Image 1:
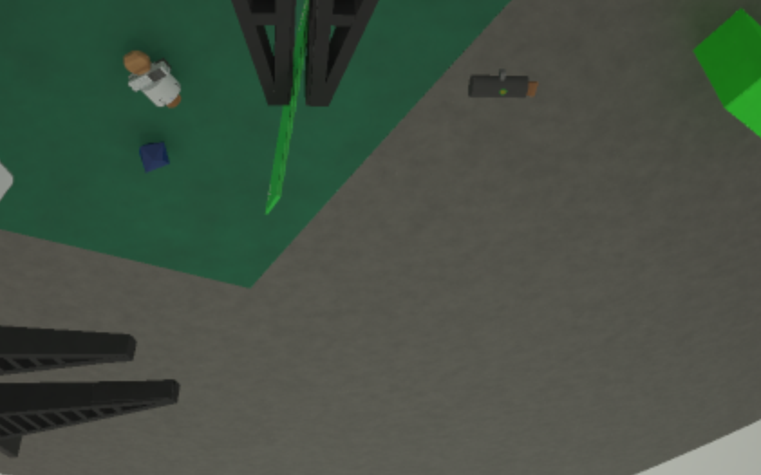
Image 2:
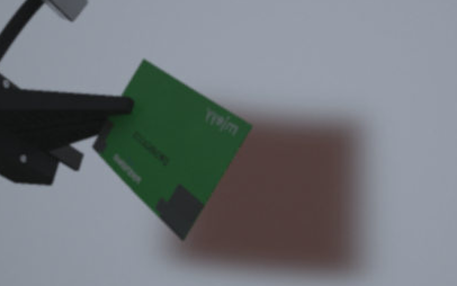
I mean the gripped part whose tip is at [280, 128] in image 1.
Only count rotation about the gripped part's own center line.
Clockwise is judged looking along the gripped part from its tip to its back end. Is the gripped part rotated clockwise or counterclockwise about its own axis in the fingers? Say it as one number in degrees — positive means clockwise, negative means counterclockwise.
-9.5
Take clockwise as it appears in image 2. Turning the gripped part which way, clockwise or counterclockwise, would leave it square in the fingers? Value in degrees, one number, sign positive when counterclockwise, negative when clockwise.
-9.5
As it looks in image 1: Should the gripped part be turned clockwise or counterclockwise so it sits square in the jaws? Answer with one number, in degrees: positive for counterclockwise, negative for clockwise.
9.5
